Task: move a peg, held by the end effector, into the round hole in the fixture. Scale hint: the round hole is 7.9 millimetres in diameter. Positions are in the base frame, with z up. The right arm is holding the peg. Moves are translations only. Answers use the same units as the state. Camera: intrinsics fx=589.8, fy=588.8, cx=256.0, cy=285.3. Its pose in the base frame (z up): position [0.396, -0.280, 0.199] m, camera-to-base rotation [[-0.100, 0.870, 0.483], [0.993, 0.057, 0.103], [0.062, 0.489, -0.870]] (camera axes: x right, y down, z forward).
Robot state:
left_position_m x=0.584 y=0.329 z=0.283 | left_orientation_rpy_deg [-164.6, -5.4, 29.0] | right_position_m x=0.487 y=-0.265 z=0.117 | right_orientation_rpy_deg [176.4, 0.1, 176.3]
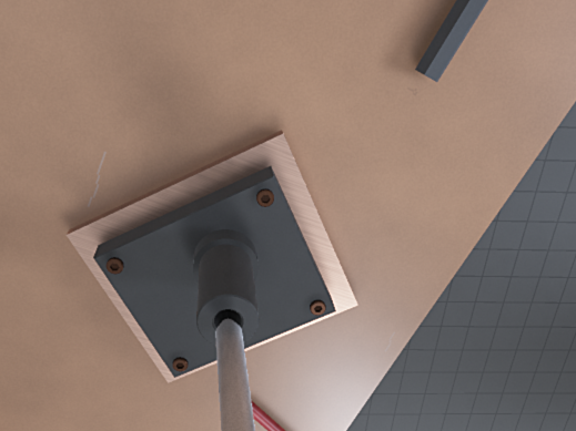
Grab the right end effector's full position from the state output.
x=0.487 y=-0.265 z=0.117
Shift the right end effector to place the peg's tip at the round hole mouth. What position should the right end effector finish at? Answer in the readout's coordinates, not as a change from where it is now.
x=0.487 y=-0.265 z=0.116
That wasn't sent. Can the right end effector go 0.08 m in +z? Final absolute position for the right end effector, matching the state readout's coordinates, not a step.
x=0.487 y=-0.265 z=0.197
